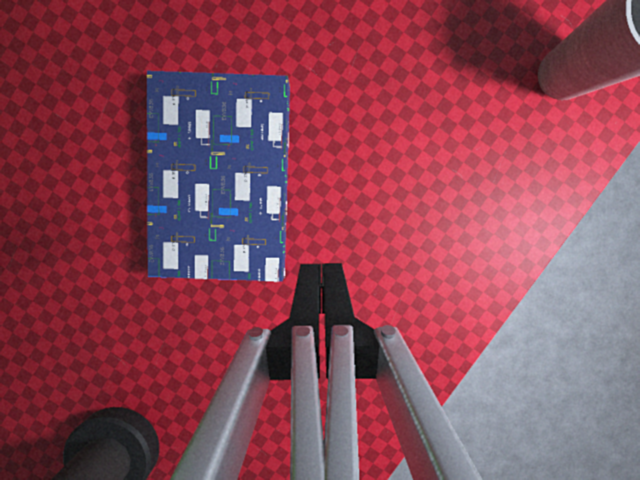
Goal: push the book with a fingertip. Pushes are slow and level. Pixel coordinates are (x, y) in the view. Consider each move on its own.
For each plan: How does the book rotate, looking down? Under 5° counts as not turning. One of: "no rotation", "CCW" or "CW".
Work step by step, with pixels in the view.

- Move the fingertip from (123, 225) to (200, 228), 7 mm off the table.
Center of mass: (219, 180)
Looking along the push, its line passes 48 mm right of the center of mass.
Pushing on the right turns it counterclockwise.
Answer: CCW

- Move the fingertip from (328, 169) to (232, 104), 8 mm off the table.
Center of mass: (219, 180)
Looking along the push, its line passes 68 mm right of the center of mass.
Pushing on the right turns it counterclockwise.
Answer: CCW

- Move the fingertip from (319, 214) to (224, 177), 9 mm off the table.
Center of mass: (219, 180)
Looking along the push, its line passes 4 mm right of the center of mass.
That leaves almost no lever to turn it.
Answer: no rotation
